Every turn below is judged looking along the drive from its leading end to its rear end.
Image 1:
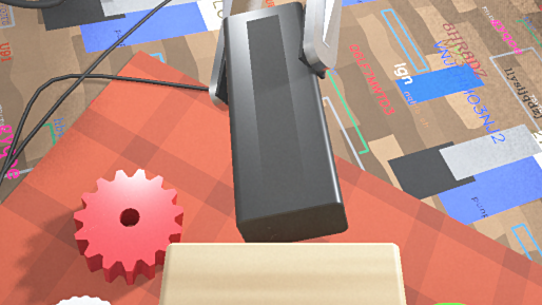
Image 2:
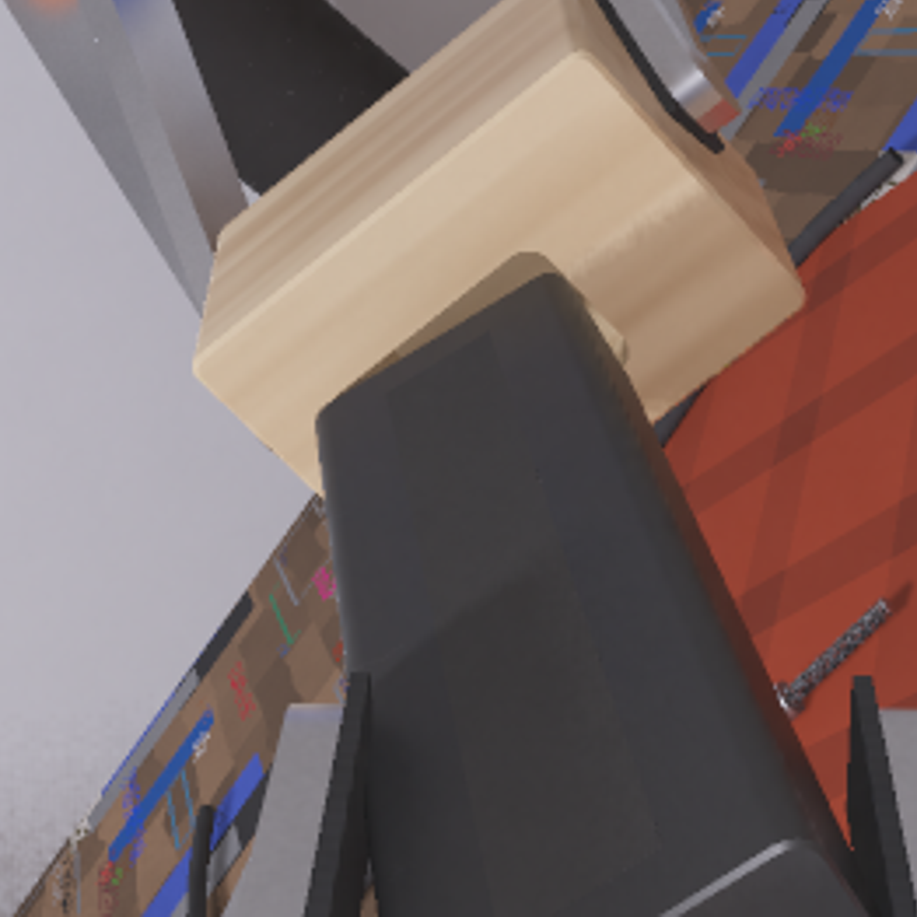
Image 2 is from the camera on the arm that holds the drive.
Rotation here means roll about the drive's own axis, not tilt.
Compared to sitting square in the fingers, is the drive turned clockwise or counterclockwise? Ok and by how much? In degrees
Clockwise, 29 degrees
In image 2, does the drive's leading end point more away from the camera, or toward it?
Away
